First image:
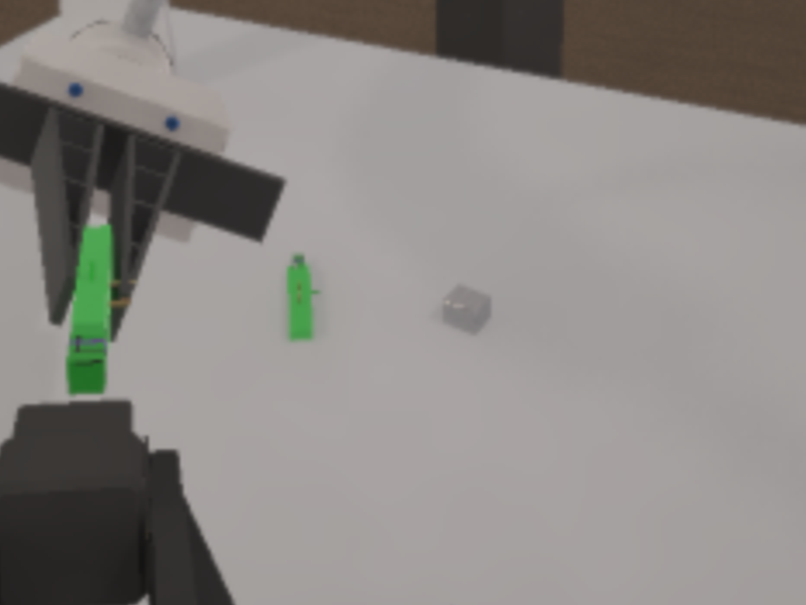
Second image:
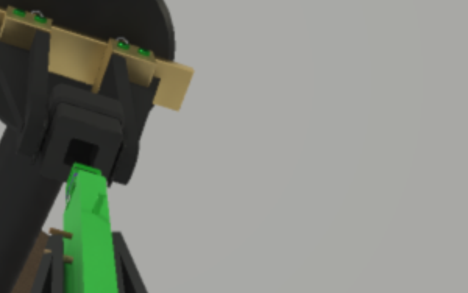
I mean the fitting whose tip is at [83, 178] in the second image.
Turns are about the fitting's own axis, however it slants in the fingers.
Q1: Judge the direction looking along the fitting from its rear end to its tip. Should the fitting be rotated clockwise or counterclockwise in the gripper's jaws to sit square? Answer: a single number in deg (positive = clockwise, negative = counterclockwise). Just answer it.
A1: -21.0
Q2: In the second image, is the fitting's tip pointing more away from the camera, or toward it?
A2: away
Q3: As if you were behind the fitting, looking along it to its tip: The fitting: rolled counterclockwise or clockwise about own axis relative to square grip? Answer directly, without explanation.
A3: clockwise
